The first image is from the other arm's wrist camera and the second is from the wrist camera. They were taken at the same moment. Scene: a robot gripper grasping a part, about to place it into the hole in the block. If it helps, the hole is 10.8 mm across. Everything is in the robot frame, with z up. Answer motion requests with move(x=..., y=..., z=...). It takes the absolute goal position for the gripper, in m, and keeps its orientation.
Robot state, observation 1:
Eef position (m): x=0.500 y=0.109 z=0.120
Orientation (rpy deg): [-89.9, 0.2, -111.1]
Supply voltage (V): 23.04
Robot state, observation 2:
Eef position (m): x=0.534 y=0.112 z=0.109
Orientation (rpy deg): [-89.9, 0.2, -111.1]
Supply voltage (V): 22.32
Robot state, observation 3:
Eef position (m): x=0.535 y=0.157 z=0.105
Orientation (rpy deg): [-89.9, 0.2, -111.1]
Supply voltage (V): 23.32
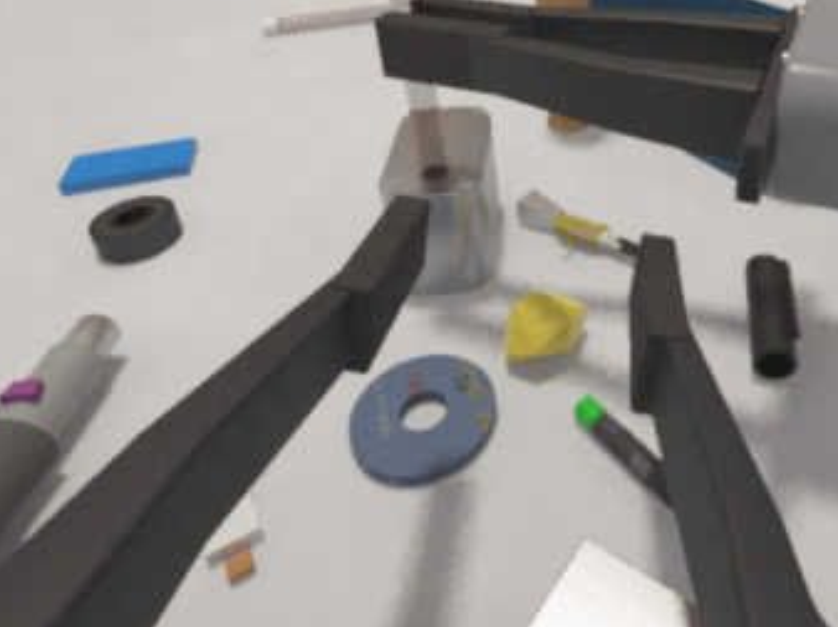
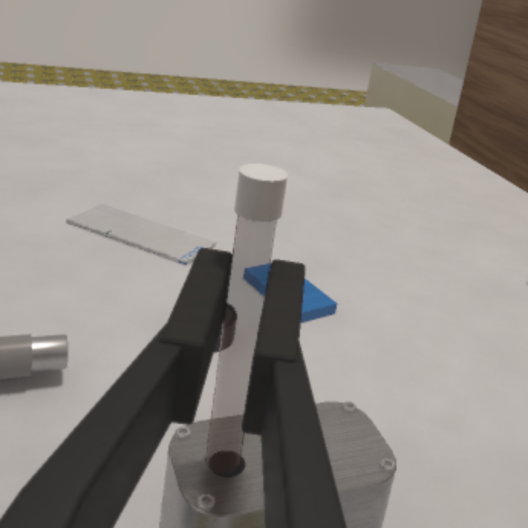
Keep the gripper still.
move(x=0.535, y=0.157, z=0.105)
